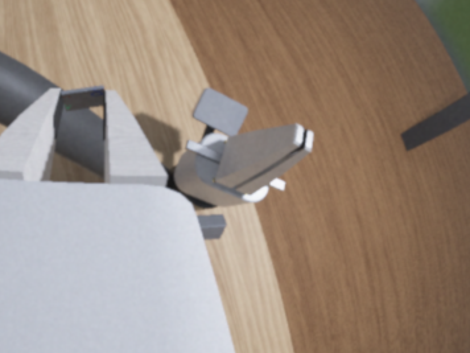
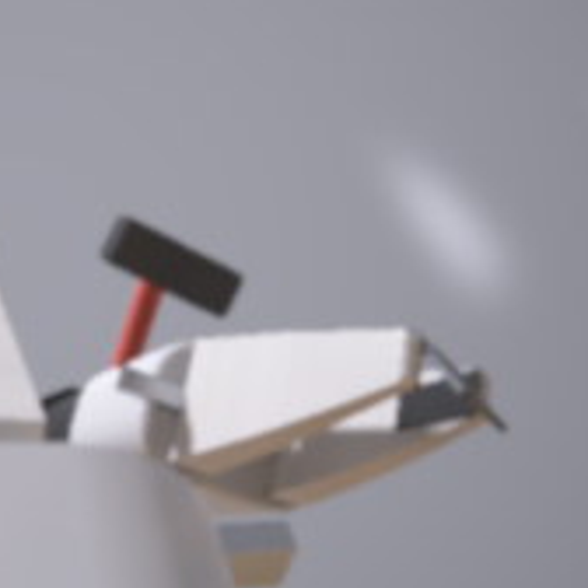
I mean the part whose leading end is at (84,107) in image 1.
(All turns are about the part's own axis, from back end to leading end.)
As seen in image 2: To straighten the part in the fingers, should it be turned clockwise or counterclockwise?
counterclockwise
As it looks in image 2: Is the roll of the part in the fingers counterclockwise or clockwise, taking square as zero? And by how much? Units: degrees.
clockwise, 11°
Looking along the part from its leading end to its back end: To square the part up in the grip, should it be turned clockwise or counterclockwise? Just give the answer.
counterclockwise
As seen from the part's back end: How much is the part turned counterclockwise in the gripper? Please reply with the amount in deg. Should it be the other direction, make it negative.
11
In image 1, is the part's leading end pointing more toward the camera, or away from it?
away
